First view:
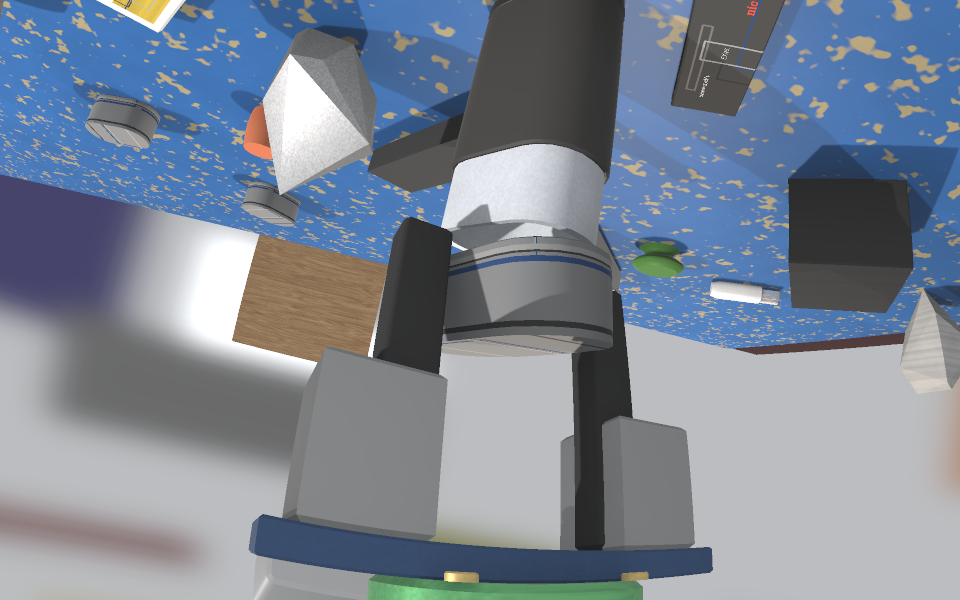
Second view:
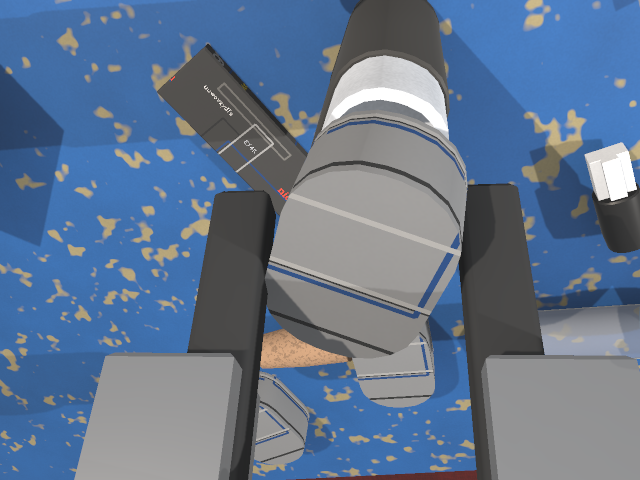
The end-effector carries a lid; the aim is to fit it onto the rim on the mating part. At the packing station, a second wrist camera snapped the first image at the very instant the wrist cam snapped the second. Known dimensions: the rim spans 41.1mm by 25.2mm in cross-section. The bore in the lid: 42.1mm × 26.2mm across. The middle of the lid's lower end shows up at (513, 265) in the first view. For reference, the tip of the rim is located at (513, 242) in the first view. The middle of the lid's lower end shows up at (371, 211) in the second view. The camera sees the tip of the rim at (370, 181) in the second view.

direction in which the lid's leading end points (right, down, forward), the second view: [0.24, -0.65, 0.72]
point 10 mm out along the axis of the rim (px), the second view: (367, 207)
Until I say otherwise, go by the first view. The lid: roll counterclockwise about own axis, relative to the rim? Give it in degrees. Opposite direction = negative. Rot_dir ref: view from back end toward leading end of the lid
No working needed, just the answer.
2
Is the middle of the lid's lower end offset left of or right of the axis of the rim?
right
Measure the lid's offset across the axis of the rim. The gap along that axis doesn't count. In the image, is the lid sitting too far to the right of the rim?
Yes
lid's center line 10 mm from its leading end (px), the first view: (512, 308)
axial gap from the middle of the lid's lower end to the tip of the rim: 6.6 mm
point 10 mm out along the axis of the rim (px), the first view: (506, 282)
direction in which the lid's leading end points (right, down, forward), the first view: [0.04, -0.98, 0.21]
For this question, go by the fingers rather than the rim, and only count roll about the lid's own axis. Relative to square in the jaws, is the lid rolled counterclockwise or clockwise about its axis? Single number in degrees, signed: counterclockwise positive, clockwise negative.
-19
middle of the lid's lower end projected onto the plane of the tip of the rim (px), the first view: (518, 239)
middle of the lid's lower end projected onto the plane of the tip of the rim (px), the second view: (373, 195)
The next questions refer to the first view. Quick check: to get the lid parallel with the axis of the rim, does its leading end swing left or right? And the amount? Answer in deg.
9 degrees right
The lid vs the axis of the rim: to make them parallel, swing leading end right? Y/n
yes
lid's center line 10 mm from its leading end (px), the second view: (362, 244)
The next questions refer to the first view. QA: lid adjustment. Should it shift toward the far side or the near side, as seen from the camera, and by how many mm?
Far side, 3.2 mm
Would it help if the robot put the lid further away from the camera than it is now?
Yes
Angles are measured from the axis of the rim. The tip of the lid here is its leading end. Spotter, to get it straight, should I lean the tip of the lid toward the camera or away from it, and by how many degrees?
Toward the camera, 2°
